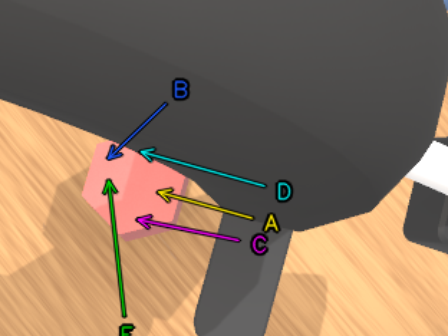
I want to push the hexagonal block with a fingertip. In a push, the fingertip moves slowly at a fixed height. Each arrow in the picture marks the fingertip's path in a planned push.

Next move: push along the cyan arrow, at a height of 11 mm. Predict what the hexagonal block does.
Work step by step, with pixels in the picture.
The push goes from (264, 186) to (141, 151).
In the picture, it goes mostly left.
The center of mass is at (137, 187).
The push's line passes above the center of mass.
Pushing left, above the center of mass, turns it counterclockwise.
Answer: It slides, and turns counterclockwise by about 35° (seen from above).
